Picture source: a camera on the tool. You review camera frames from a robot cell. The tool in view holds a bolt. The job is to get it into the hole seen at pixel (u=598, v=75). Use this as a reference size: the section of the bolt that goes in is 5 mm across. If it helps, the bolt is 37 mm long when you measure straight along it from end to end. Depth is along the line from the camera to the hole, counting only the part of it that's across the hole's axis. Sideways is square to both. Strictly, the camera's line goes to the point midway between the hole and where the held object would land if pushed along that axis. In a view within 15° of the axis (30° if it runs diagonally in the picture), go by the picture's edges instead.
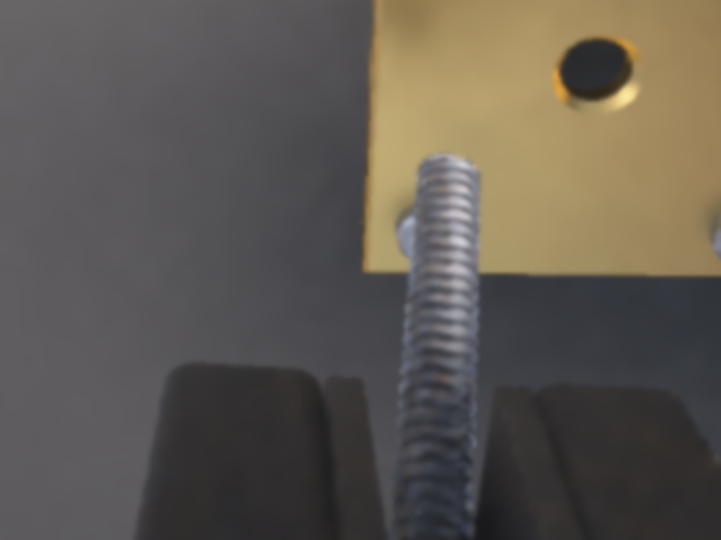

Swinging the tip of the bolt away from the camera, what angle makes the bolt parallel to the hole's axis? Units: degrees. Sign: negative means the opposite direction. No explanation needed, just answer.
9
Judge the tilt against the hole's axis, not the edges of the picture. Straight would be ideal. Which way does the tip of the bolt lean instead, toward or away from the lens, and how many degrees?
Toward the lens, 9°
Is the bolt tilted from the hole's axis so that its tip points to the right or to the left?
Right
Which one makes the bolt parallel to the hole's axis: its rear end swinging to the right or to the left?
Right
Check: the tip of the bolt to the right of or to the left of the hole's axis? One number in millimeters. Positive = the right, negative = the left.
-14.1
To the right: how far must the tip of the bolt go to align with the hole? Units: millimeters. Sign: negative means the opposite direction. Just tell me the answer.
14.1
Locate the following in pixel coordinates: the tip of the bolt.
[448, 171]
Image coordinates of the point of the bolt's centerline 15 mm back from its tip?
[439, 351]
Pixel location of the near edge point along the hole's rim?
[587, 45]
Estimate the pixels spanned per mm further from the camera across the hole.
9.9
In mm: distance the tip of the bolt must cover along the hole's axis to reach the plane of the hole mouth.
10.3 mm
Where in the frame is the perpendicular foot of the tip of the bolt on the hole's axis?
[638, 148]
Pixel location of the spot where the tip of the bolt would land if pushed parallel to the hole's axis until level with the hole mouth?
[428, 97]
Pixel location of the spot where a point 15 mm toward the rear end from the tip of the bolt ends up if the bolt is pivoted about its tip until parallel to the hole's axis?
[488, 316]
